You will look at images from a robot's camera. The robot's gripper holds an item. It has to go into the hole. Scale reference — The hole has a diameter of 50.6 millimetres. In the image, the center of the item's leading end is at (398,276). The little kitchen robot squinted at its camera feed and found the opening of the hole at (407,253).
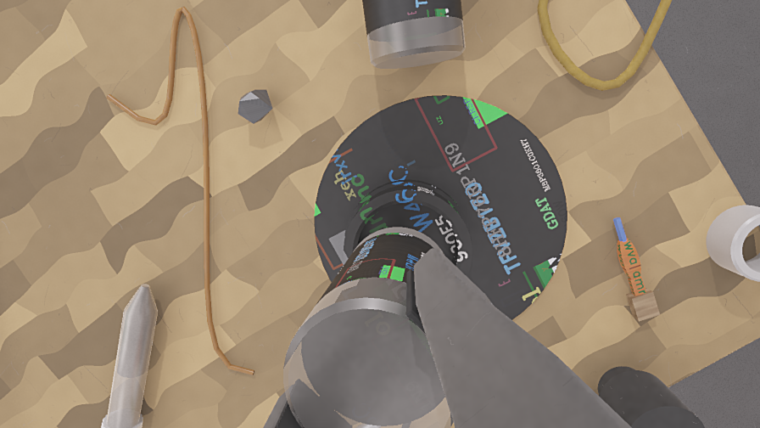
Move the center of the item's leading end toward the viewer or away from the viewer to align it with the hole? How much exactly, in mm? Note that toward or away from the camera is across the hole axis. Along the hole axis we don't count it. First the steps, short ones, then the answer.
Leading end at (398,276), hole at (407,253)
Gap along the axis ≈ 27.7 mm
Pushed straight in, it lands at (399,259)
Its miss has a component of 5.7 px away from the viewer
Scale that way ≈ 1.94 px/mm
Offset = 5.7 / 1.94 = 2.9 mm
So: Toward, 2.9 mm
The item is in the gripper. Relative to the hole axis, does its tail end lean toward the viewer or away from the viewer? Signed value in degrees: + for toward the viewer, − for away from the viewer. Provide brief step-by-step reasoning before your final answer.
If it were straight, the item would be seen about 18° from end-on
It's seen about 18° from end-on
Its tail end leans 18 - 18 = 0°
So: 0
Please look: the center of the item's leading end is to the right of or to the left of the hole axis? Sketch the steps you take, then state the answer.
Leading end at (398,276), hole at (407,253)
Gap along the axis ≈ 27.7 mm
Pushed straight in, it lands at (399,259)
Its miss has a component of 7.5 px to the left
Scale that way ≈ 2.01 px/mm
Offset = 7.5 / 2.01 = 3.7 mm
So: Left
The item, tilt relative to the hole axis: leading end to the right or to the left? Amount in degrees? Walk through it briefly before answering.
Leading end at (398,276)
50 mm back along its center line: (386,321)
If it were straight, that would be at (395,323)
The difference has a component of 8.8 px to the left
At about 3.0 px/mm, that's 8.8 / 3.0 = 2.9 mm
Its tail end leans asin(2.9 / 50) = 3° that way, so its leading end points to the right
So: Right, 3 degrees
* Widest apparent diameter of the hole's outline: 102 px
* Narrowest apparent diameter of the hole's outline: 98 px
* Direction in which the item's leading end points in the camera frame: [0.12, -0.17, 0.98]
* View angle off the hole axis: 15 degrees
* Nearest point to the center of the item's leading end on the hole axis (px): (407,270)
